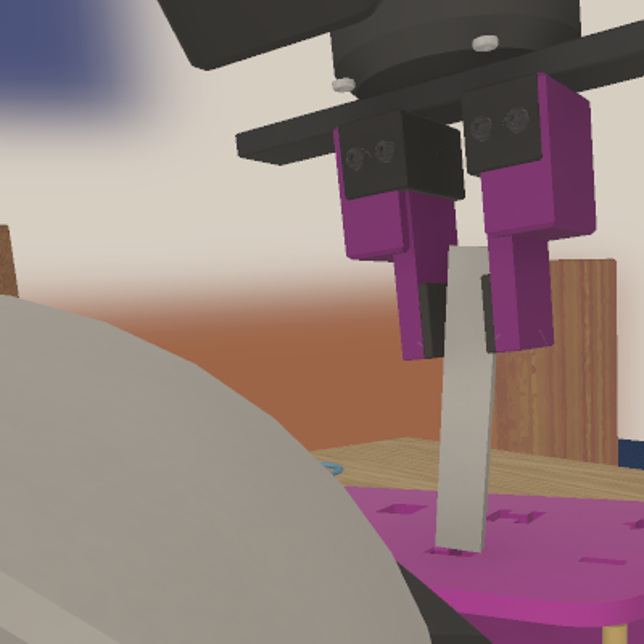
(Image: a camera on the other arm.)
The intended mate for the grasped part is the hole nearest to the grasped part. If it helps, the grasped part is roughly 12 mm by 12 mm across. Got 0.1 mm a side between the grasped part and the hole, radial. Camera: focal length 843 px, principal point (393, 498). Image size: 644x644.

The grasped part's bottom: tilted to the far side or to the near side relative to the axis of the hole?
far side
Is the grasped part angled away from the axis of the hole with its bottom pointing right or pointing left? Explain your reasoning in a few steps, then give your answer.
Bottom at (463, 542)
50 mm back along its center line: (474, 351)
If it were straight, that would be at (454, 350)
The difference has a component of 19.2 px right
At about 4.02 px/mm, that's 19.2 / 4.02 = 4.8 mm
Its tail end leans asin(4.8 / 50) = 6° that way, so its bottom points left
Answer: left
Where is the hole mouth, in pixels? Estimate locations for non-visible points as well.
(457, 548)
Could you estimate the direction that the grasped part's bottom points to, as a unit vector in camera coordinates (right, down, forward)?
[-0.03, 0.95, 0.30]
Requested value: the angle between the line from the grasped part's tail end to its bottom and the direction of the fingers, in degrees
10°
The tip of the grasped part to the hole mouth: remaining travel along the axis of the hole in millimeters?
1.2 mm
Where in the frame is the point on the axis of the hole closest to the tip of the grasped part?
(457, 543)
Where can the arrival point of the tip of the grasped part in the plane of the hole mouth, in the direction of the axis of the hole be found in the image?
(463, 546)
